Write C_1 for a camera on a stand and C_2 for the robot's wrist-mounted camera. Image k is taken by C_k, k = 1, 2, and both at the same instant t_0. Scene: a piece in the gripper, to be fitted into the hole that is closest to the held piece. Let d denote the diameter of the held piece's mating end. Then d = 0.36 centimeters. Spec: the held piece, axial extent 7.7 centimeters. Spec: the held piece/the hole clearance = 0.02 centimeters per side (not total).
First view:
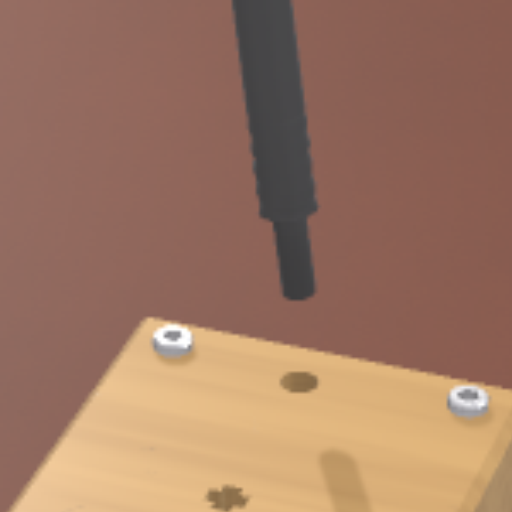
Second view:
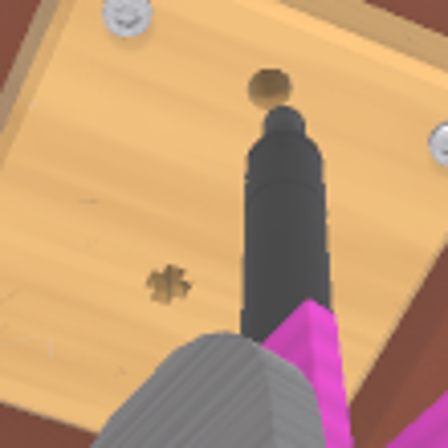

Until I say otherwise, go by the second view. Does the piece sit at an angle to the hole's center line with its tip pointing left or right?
right

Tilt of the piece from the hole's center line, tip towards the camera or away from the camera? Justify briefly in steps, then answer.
If it were straight, the piece would be seen about 27° from end-on
It's seen about 20° from end-on
Its back end leans 27 - 20 = 7° towards the camera, so its tip points away from the camera
So: away
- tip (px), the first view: (299, 293)
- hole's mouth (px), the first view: (299, 382)
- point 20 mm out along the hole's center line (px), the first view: (300, 218)
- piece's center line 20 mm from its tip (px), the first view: (276, 118)
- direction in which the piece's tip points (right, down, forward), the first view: [0.13, 0.93, 0.34]
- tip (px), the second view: (283, 125)
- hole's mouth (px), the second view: (269, 89)
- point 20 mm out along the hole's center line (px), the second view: (296, 194)
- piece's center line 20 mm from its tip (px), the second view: (285, 216)
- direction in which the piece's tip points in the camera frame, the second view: [0.04, -0.44, 0.90]
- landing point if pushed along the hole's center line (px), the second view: (271, 75)
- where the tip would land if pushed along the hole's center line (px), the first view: (298, 374)
